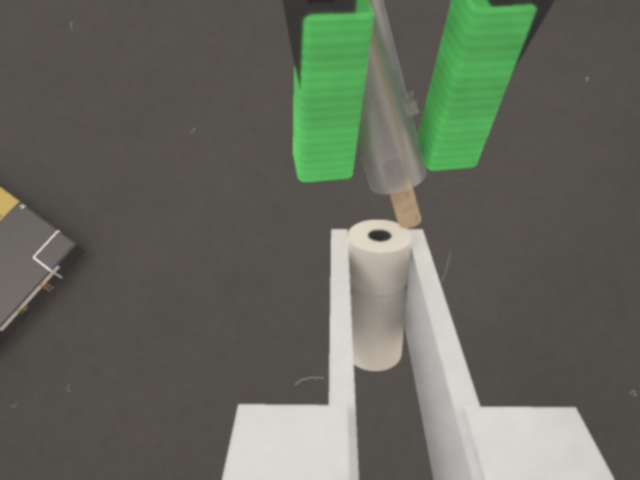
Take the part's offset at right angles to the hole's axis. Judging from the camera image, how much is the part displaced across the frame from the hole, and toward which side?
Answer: 5 mm toward the right
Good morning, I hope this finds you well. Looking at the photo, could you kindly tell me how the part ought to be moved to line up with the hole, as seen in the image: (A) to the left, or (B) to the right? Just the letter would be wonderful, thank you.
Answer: A
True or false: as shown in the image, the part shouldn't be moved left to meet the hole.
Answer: False
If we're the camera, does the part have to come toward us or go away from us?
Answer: away from us
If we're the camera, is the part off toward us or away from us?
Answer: toward us
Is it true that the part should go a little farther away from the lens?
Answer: Yes
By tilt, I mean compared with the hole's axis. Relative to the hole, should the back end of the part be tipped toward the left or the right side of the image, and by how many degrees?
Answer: Toward the right side, 18 degrees
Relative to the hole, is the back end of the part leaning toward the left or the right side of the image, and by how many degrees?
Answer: Toward the left side, 18 degrees
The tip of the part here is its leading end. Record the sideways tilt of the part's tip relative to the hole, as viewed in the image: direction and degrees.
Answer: Right, 18°
